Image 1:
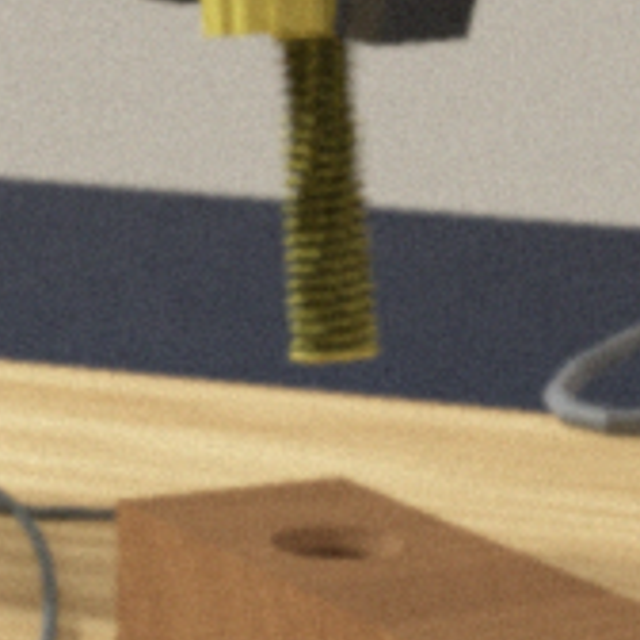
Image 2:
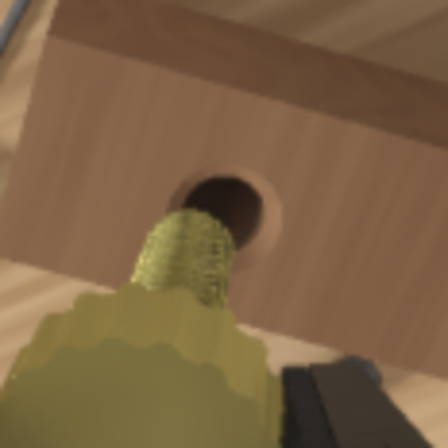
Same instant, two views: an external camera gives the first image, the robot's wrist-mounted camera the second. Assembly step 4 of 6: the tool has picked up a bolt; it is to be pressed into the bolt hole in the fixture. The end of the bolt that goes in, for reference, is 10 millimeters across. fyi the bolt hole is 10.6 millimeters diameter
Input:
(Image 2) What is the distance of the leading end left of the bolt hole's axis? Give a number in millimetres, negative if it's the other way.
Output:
4
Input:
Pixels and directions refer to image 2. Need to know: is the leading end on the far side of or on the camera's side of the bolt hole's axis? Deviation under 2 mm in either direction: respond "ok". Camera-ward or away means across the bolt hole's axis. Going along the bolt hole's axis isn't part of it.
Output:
Camera's side
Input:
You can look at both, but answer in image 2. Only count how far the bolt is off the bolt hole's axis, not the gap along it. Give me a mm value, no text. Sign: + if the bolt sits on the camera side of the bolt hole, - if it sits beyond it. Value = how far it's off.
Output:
5
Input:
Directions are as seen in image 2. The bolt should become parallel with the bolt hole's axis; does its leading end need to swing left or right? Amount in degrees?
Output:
7.4° left
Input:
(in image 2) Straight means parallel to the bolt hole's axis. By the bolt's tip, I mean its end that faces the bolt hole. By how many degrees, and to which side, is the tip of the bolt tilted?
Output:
7.4° to the right
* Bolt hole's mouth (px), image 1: (336, 542)
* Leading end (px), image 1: (335, 356)
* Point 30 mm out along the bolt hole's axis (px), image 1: (344, 267)
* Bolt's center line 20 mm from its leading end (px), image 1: (323, 170)
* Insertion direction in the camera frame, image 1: [-0.02, 0.96, 0.26]
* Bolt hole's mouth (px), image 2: (223, 220)
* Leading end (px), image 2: (189, 250)
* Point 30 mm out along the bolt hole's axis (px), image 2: (238, 328)
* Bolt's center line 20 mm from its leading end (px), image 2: (167, 331)
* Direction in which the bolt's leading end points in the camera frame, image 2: [0.20, -0.47, 0.86]
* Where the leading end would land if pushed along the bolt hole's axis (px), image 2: (185, 189)
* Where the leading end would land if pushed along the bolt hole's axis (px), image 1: (330, 528)
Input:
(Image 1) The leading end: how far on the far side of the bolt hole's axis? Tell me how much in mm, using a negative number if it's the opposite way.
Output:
6
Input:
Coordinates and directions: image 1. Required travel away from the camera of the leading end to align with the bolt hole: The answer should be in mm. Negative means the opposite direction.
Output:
-6
